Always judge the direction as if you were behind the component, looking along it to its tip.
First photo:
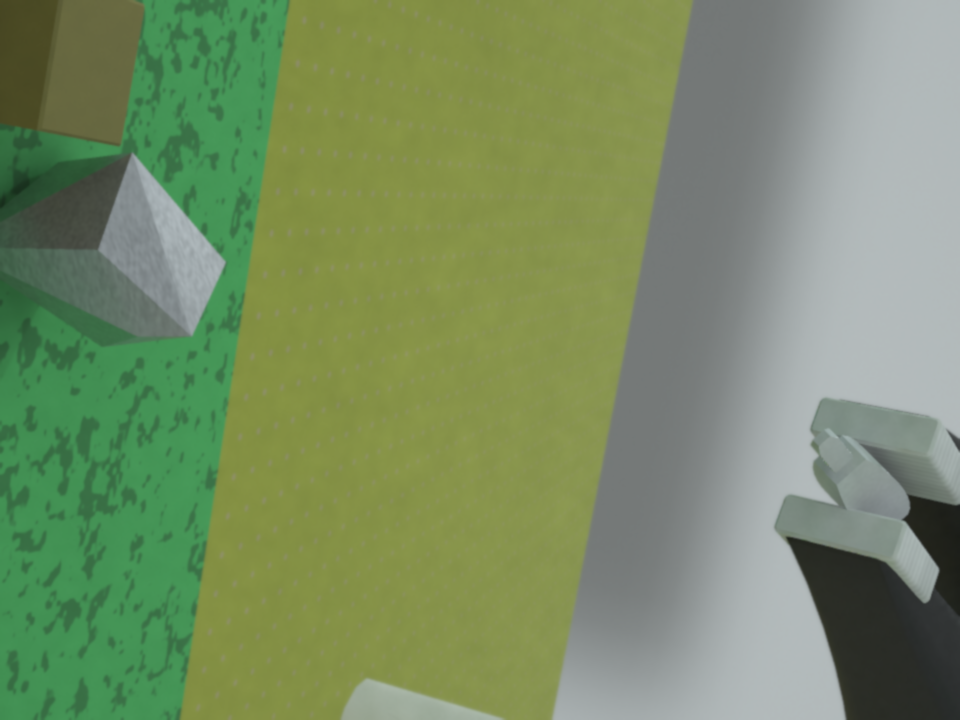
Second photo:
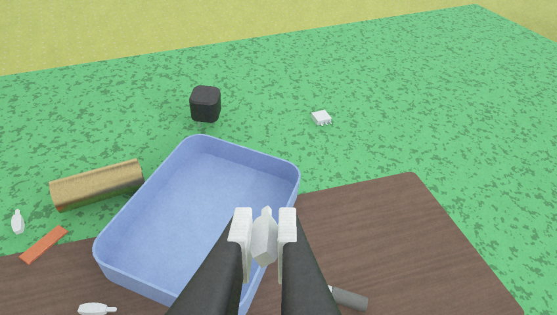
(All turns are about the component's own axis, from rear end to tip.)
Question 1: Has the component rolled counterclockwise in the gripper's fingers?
yes
